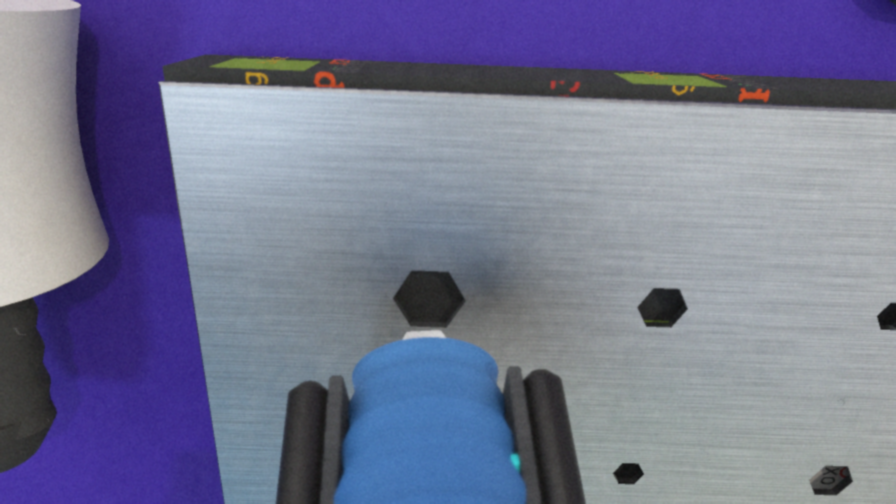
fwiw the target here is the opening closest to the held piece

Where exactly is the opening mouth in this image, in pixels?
(429, 299)
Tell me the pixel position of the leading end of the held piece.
(424, 354)
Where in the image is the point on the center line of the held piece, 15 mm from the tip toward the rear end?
(427, 420)
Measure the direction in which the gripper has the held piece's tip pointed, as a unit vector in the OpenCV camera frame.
[-0.06, -0.41, 0.91]
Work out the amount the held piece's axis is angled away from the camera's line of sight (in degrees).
34
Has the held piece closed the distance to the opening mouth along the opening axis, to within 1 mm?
no
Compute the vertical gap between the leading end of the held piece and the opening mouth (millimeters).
7.3
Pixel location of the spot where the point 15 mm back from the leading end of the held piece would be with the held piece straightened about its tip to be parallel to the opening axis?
(419, 420)
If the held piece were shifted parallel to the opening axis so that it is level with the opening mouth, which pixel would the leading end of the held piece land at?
(426, 329)
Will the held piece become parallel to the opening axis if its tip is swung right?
yes
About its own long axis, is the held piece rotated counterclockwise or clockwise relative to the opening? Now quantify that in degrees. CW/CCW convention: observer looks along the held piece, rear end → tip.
3° counterclockwise
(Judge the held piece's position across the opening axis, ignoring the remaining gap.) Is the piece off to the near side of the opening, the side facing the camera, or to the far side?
far
